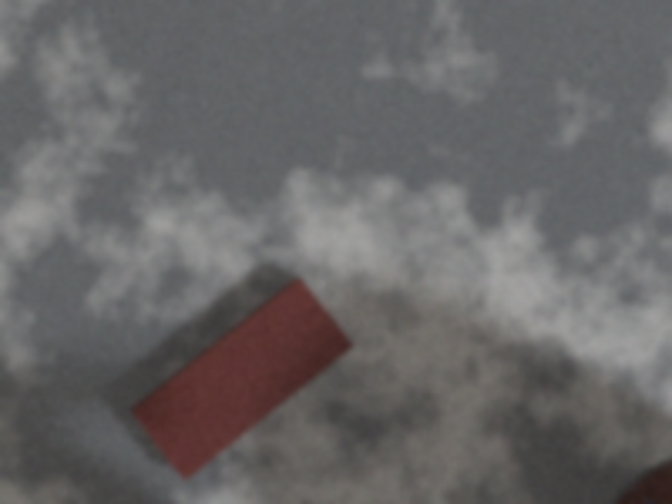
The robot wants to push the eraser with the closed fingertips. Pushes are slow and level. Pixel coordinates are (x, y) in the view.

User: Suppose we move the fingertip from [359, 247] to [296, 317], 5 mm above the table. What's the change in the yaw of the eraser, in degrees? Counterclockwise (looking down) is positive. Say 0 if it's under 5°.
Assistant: 0
